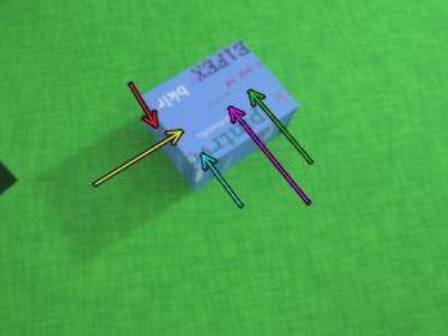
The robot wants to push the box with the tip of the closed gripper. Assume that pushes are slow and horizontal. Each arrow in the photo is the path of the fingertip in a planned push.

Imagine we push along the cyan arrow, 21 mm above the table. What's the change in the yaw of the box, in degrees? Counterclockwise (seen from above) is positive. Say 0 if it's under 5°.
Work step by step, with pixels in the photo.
The push goes from [241, 205] to [202, 155].
In the photo, it goes mostly up.
The center of mass is at [216, 115]. Projected to the push's height, it's at [218, 109].
The push's line passes left of the center of mass.
Pushing up, left of the center of mass, turns it clockwise.
Answer: -15
